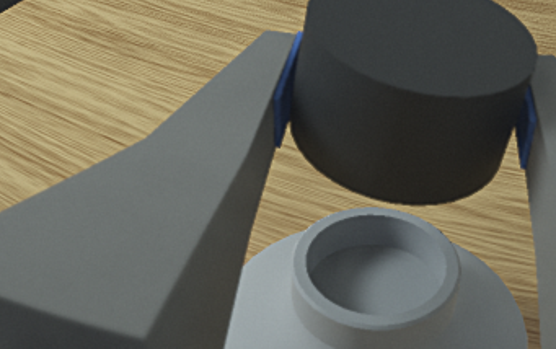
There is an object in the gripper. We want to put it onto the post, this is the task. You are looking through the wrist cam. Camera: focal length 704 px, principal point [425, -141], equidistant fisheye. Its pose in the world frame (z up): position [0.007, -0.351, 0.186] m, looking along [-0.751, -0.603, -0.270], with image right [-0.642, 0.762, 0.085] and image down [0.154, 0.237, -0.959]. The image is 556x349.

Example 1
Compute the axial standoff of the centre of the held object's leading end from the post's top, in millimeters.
36.0 mm
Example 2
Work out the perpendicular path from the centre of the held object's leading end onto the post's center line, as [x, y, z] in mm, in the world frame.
[5.9, 1.9, 0.0]
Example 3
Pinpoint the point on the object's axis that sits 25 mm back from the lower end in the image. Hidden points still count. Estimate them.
[422, 32]
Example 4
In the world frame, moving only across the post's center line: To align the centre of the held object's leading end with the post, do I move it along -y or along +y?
+y
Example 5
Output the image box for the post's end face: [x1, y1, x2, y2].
[293, 207, 458, 324]
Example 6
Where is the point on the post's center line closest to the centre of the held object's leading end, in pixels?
[384, 147]
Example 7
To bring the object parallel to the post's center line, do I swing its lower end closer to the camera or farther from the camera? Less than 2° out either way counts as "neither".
neither
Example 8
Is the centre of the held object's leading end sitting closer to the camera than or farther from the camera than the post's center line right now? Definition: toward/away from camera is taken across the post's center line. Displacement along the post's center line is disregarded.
farther
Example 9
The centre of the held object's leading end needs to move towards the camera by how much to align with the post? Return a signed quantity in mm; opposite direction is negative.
+5.7
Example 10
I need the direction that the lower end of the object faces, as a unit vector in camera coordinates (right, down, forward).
[-0.21, 0.94, 0.27]
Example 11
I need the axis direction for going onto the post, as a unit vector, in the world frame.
[0.00, 0.00, -1.00]
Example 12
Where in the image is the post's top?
[376, 261]
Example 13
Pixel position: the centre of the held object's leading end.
[397, 131]
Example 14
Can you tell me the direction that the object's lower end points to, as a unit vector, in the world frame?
[0.08, -0.10, -0.99]
